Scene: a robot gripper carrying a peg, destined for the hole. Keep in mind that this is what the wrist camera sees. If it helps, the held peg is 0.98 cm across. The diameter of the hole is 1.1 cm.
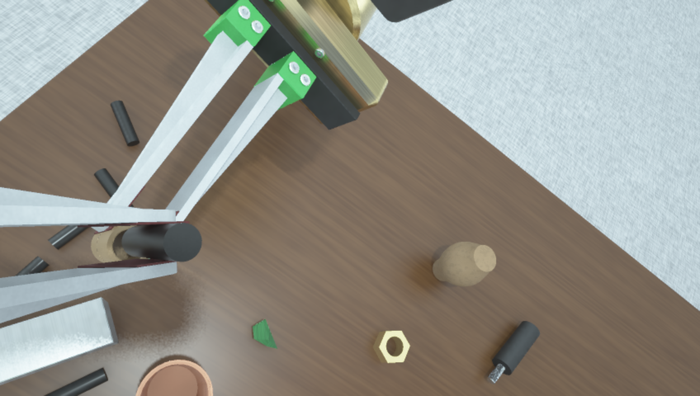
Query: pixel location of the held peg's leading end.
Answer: x=138, y=241
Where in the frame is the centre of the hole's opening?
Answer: x=130, y=245
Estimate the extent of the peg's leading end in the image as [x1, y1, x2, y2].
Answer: [121, 225, 154, 256]
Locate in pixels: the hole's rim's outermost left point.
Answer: x=113, y=245
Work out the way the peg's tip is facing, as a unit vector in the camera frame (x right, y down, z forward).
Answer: [-0.66, 0.07, 0.75]
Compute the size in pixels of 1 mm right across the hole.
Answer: 3.2
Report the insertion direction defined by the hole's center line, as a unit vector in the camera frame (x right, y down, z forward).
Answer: [-0.66, 0.07, 0.75]
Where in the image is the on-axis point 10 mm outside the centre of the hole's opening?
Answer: x=139, y=245
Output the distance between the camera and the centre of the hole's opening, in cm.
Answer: 17.1 cm
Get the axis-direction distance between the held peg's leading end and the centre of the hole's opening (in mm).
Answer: 15 mm
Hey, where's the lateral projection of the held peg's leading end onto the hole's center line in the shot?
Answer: x=144, y=245
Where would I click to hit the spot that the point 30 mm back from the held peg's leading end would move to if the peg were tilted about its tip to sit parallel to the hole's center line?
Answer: x=173, y=241
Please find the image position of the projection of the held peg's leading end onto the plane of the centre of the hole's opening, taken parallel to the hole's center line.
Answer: x=125, y=241
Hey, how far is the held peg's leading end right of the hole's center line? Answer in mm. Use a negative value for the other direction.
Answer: -2
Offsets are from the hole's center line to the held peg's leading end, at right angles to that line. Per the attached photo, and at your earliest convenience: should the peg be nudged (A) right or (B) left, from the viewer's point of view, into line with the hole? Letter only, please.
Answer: A
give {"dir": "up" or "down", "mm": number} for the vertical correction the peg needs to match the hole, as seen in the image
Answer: {"dir": "down", "mm": 1}
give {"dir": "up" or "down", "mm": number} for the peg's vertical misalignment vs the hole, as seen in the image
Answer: {"dir": "up", "mm": 1}
